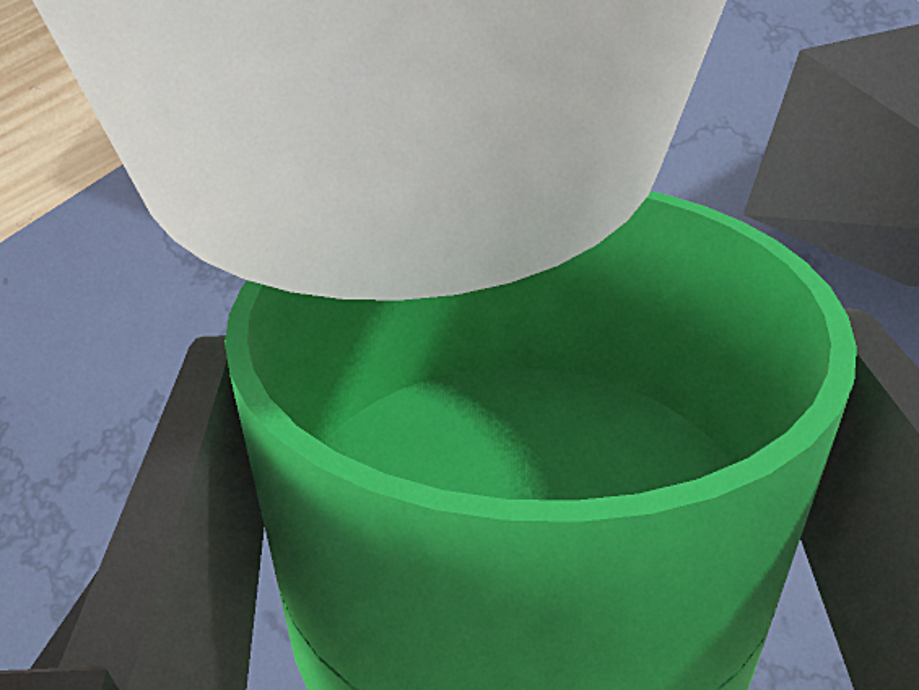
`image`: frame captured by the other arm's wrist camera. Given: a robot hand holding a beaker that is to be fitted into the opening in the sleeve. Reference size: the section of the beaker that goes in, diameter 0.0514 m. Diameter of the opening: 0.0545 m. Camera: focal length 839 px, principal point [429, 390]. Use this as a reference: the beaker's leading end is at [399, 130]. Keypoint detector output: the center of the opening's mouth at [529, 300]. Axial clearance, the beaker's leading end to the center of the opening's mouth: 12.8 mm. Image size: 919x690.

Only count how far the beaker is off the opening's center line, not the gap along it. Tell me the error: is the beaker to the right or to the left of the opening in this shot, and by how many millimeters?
To the left, 12.6 millimeters

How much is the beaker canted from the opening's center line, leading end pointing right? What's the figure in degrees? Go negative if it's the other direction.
-1

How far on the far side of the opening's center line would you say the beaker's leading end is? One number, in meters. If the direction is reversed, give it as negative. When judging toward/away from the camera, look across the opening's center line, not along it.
+0.0119

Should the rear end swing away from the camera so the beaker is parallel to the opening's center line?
Yes
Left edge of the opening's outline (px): [253, 305]
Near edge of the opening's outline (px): [555, 500]
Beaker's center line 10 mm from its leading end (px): [393, 30]
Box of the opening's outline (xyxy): [247, 184, 830, 499]
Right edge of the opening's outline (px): [813, 295]
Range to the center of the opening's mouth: 8.3 cm
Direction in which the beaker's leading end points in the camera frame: [0.03, 0.68, 0.73]
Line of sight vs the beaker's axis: 60°
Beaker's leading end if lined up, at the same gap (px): [534, 175]
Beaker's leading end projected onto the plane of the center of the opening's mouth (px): [406, 245]
